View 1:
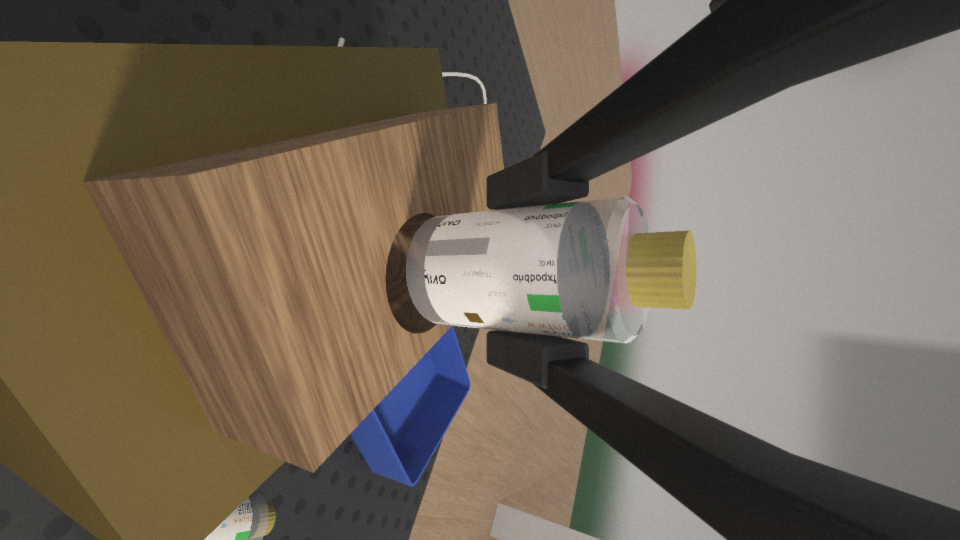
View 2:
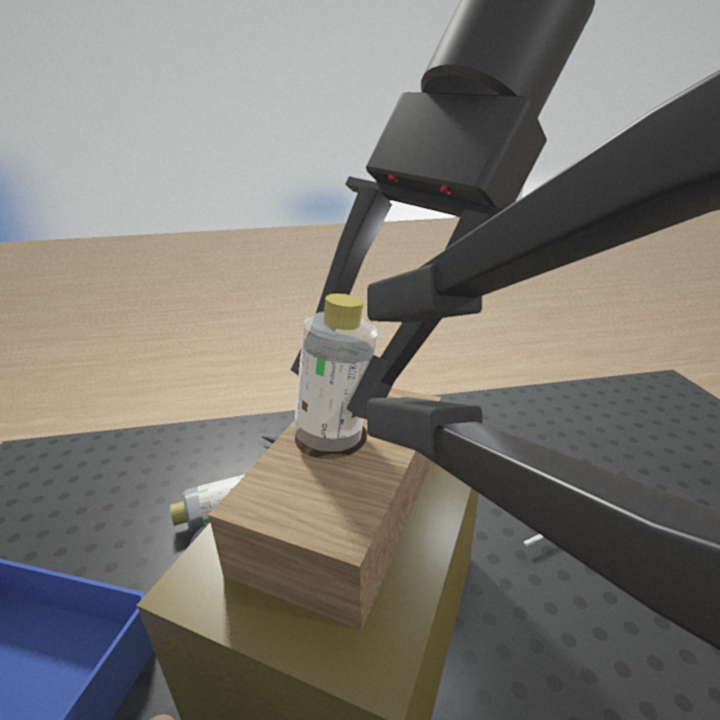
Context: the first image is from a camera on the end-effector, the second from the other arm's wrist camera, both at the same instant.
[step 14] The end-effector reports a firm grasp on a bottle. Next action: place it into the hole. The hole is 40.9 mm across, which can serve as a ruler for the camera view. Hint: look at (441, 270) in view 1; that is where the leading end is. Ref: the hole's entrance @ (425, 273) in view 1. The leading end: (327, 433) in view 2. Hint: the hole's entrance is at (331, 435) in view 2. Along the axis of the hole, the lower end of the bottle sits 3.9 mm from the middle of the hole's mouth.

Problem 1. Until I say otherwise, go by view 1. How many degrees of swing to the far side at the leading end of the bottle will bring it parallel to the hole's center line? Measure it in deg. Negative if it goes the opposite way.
-9.1

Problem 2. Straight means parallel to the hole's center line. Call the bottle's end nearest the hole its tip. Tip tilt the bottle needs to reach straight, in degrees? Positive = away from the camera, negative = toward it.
-9.1°

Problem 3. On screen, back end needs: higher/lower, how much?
Lower, 3.4°

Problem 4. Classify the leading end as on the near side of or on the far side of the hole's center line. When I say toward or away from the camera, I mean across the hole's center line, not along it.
Far side

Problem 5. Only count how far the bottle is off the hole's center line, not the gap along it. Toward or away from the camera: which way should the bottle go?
Toward the camera
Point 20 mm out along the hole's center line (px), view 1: (477, 278)
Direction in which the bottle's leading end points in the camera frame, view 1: [-0.81, 0.00, 0.59]
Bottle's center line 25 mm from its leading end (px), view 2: (332, 394)
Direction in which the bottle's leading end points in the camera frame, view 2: [-0.14, 0.90, 0.41]
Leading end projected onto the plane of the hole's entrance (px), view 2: (327, 439)
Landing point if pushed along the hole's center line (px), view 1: (431, 269)

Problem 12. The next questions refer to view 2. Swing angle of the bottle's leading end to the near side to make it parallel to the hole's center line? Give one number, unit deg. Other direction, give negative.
-2.3

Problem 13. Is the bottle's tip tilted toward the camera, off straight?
Yes.
